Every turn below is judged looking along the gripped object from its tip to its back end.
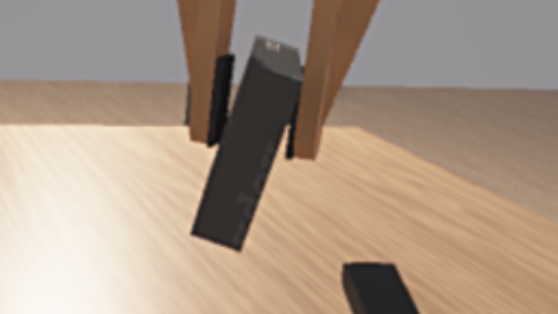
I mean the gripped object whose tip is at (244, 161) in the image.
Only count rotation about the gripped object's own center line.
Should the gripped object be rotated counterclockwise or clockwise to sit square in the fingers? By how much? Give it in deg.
12° counterclockwise
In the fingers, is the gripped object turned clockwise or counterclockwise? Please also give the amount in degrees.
12° clockwise
